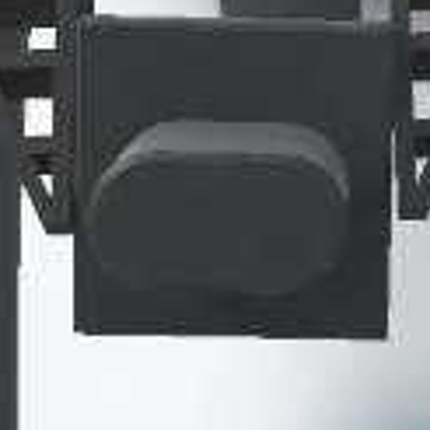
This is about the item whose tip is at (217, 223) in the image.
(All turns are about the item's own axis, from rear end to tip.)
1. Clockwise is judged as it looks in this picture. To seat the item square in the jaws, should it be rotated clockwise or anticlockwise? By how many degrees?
Anticlockwise, 4 deg
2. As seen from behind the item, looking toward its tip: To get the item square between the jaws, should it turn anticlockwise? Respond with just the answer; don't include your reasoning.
No
